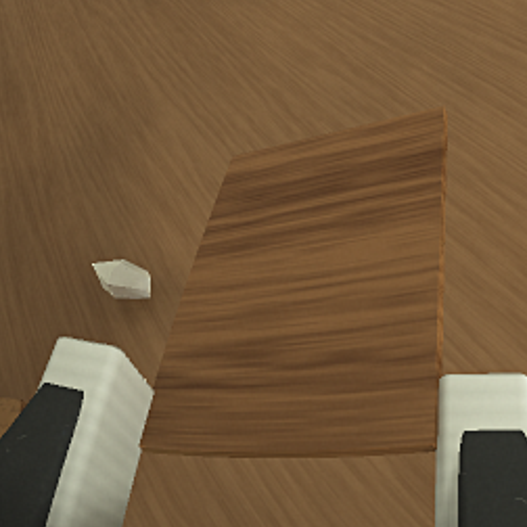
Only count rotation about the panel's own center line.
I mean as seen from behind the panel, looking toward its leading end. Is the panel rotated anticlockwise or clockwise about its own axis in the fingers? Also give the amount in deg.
17° anticlockwise
